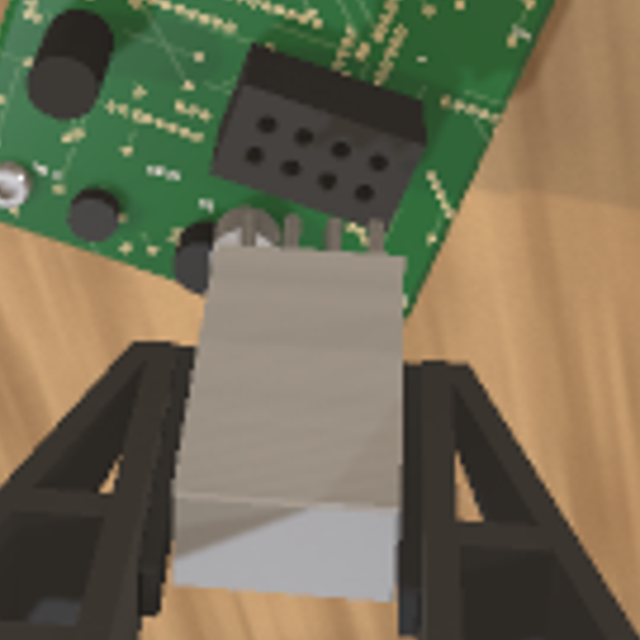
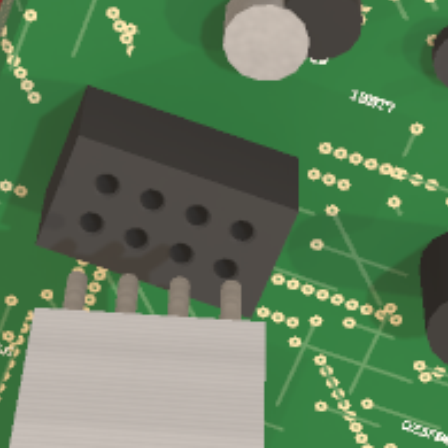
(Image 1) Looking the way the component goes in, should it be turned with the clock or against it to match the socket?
With it
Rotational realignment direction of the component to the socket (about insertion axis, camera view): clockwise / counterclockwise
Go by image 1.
clockwise
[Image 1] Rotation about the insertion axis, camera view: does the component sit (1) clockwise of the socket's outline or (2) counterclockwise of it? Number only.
2
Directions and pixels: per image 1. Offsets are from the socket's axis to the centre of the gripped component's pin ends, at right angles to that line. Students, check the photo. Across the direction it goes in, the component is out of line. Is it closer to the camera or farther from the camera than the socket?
Farther
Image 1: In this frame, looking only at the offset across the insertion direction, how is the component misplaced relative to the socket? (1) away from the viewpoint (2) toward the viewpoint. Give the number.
1
